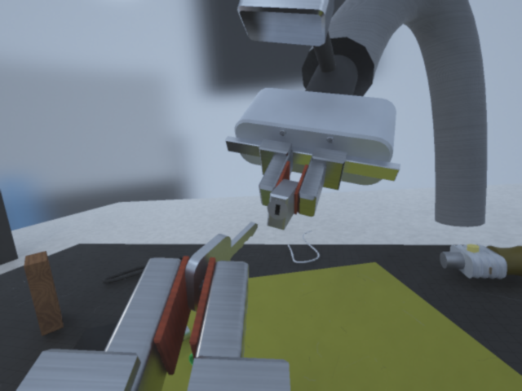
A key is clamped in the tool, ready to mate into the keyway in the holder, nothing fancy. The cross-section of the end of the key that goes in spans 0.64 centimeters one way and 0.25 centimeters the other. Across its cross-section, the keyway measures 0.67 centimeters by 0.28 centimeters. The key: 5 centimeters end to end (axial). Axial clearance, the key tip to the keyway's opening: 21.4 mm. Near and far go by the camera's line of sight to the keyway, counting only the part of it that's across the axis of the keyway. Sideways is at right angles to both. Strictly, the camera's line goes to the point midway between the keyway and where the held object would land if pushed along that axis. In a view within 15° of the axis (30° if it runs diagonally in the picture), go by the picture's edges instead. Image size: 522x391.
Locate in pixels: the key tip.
(255, 225)
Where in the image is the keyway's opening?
(277, 209)
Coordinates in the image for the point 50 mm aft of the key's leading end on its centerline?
(190, 291)
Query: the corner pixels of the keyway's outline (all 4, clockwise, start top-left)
(275, 204), (280, 205), (279, 215), (274, 214)
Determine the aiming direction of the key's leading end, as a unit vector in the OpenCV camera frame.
[0.41, -0.34, 0.84]
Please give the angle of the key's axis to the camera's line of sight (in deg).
37.9°
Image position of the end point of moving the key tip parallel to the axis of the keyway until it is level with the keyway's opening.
(269, 208)
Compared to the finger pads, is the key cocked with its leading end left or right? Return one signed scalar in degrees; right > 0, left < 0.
+23.6
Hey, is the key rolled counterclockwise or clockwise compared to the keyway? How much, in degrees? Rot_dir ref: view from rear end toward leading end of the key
0.0°
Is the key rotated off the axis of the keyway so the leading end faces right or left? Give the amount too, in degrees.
Right, 3.2°
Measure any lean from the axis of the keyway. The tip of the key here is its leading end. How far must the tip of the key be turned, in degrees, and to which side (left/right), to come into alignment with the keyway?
3.2 degrees, left
